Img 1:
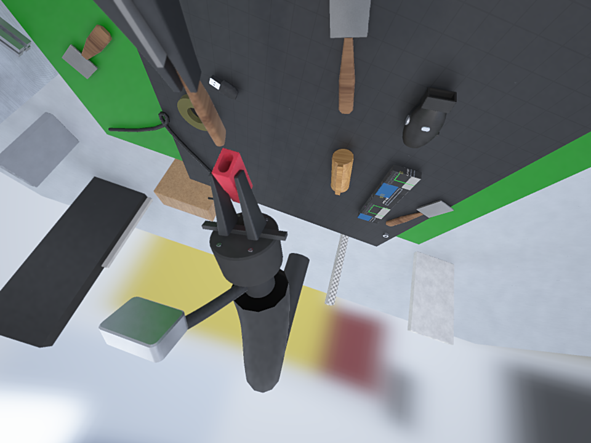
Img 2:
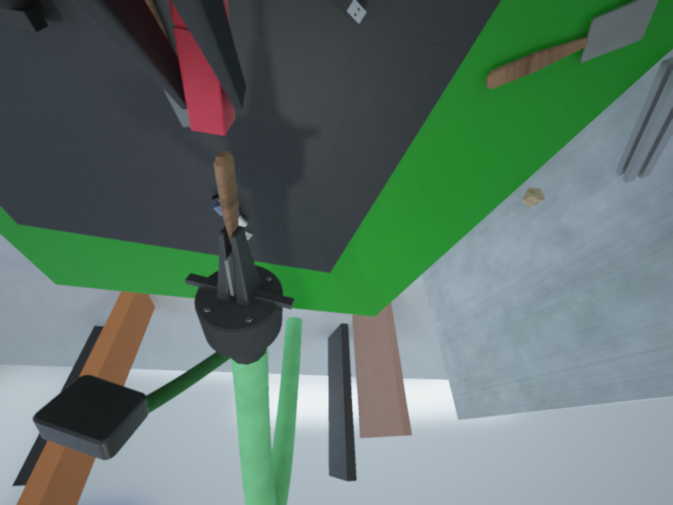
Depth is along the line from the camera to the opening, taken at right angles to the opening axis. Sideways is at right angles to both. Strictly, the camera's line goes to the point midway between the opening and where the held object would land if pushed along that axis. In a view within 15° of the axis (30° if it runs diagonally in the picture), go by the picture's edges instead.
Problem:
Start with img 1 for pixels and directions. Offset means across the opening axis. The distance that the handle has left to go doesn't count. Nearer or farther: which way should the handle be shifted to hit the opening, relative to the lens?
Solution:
Nearer
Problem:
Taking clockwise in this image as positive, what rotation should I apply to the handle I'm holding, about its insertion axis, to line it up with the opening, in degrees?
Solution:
+14°
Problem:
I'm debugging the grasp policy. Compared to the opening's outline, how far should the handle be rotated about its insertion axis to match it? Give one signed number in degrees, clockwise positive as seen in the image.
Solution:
14°
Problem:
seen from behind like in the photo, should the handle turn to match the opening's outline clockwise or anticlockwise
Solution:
clockwise
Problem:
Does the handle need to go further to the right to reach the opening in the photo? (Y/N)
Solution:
N
